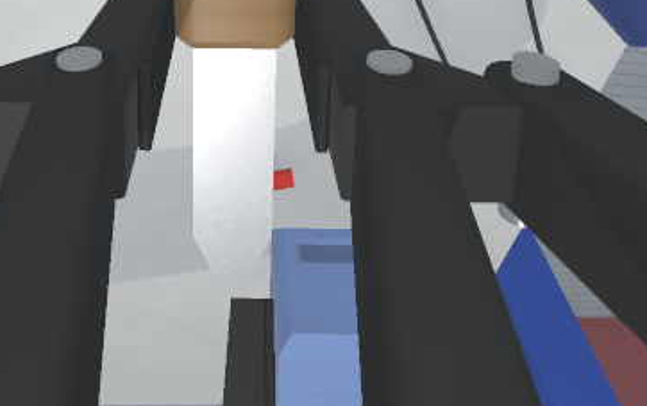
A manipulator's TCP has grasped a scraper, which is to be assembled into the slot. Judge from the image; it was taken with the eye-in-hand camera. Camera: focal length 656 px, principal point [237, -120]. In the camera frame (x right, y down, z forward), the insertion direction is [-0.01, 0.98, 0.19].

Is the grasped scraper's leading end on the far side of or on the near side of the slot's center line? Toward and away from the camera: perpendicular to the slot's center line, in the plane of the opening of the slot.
near side
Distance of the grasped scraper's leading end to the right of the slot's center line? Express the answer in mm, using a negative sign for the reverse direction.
-19.4
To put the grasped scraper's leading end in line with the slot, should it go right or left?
right
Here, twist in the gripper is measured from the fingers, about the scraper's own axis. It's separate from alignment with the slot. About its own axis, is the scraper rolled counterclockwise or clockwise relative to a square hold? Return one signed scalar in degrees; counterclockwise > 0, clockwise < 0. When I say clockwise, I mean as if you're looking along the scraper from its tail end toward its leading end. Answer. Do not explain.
0.0
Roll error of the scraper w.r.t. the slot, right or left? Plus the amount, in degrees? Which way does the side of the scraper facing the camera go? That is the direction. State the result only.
right, 0.5 degrees
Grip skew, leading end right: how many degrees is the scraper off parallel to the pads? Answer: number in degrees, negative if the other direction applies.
0.0
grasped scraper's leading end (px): [232, 273]
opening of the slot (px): [342, 250]
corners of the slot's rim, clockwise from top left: [299, 240], [381, 242], [386, 260], [301, 259]
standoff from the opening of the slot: 2.3 mm
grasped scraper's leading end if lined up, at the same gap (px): [342, 239]
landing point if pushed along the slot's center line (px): [231, 285]
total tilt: 0.0 degrees
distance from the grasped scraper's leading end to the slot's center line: 21.9 mm
